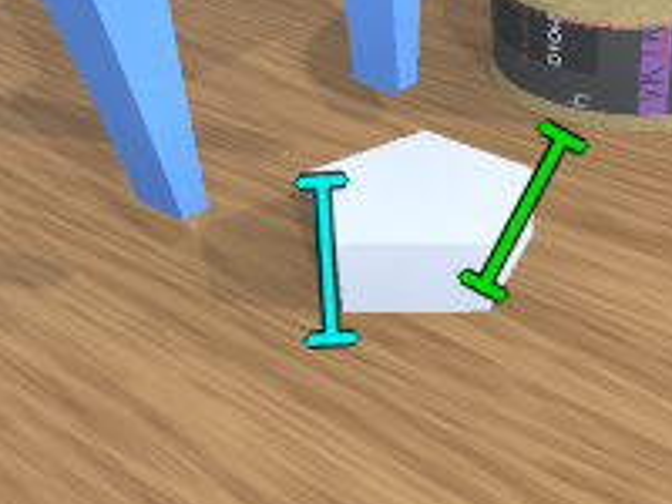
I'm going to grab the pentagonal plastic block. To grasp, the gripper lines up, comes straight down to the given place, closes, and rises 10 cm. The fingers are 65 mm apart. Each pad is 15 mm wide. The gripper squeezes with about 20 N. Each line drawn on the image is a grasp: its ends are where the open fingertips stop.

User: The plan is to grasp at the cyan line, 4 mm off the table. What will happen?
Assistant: It's held firmly, and lifts cleanly.
